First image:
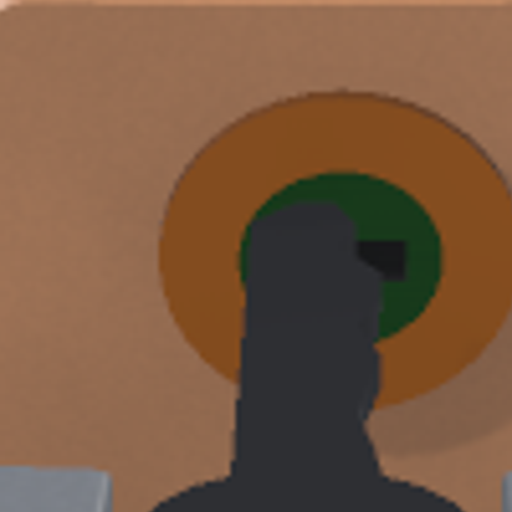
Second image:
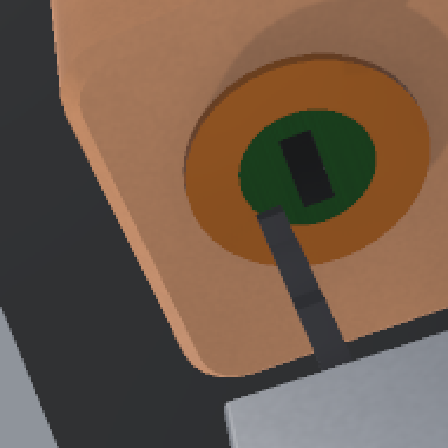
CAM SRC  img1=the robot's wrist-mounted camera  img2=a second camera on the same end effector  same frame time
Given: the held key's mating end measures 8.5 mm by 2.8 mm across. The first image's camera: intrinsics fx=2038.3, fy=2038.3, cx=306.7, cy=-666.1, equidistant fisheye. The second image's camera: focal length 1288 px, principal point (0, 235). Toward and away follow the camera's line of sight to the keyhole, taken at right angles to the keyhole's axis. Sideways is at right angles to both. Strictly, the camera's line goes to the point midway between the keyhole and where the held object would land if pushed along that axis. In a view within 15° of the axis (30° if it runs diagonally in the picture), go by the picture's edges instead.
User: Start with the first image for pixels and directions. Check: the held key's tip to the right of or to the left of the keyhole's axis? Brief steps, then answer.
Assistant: Leading end at (315, 219), keyhole at (340, 261)
Gap along the axis ≈ 3.7 mm
Pushed straight in, it lands at (315, 197)
Its miss has a component of 23.6 px to the left
Scale that way ≈ 14.2 px/mm
Offset = 23.6 / 14.2 = 1.7 mm
Final answer: left
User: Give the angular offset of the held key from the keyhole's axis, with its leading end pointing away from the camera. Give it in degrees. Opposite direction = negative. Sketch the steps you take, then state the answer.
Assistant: If it were straight, the held key would be seen about 26° from end-on
It's seen about 29° from end-on
Its rear end leans 29 - 26 = 3° further from the camera, so its leading end points nearer to the camera
Final answer: -3
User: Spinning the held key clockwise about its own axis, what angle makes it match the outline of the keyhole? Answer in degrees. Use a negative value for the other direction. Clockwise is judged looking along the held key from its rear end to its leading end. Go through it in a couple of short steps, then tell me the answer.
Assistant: Across its leading end, its midline runs from (297, 219) to (334, 219)
Matched to the keyhole, that would run from (297, 219) to (334, 219)
So it's rolled about 0°
Final answer: 0
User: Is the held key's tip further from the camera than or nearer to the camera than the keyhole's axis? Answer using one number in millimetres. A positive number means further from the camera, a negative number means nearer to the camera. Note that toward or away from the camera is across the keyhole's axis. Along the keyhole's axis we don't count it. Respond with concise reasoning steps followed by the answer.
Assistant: The first image: leading end at (315, 219), keyhole at (340, 261)
The second image: leading end at (271, 219), keyhole at (307, 169)
Let g be the gap along the axis, d the offset away from the first image's camera, and s the offset to the right in the first image
s ≈ -1.7 mm
In the first image it looks -3.1 mm out along the axis: 0.45 g + 0.89 d + 0.01 s = -3.1
In the second image it looks 3.6 mm out along the axis: 0.57 g - 0.02 d - 0.82 s = 3.6
Solving: g = 3.7 mm, d = -5.3 mm
Final answer: -5.3
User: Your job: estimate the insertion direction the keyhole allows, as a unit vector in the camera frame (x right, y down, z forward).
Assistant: [0.00, -0.01, 1.00]
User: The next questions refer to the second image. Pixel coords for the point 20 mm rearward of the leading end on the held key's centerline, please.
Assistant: (325, 338)
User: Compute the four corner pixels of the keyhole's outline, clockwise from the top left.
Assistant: (278, 141), (310, 129), (335, 196), (304, 207)
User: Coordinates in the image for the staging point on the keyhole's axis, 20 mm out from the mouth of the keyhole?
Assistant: (351, 283)
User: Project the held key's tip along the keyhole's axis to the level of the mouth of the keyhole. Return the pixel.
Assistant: (265, 199)
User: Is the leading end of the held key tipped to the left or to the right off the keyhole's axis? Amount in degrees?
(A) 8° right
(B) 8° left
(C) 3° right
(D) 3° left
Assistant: D
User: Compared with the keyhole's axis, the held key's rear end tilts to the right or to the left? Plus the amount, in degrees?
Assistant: right, 3°
